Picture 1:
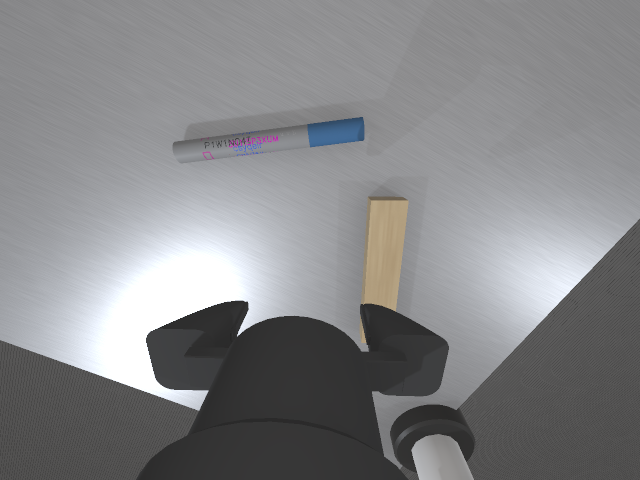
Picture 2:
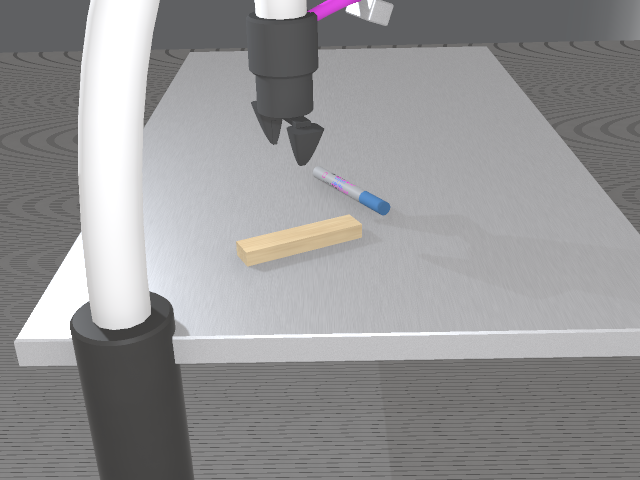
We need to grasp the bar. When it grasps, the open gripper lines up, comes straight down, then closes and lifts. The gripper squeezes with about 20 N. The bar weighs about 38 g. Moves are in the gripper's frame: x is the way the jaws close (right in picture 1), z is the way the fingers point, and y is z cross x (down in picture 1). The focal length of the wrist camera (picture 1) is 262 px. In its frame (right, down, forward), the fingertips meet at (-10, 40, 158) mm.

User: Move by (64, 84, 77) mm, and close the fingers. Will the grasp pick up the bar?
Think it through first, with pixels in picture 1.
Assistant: Open fingertips: (340, 335) and (409, 337)
Their height above the table: 6 mm
Way in: clear.
The fingers overlap it by 11 mm from their tips.
Width at the pads: 28 mm
Once gripped, the pads press on it head-on.
Weight: about 38 g
Center of mass: (380, 274), 68 mm horizontally from the middle of where it's gripped
The pads can hold that.
Answer: Yes.

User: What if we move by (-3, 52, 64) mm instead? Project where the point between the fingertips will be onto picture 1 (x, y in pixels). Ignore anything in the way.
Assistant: (305, 315)

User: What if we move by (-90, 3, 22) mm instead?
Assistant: (175, 288)
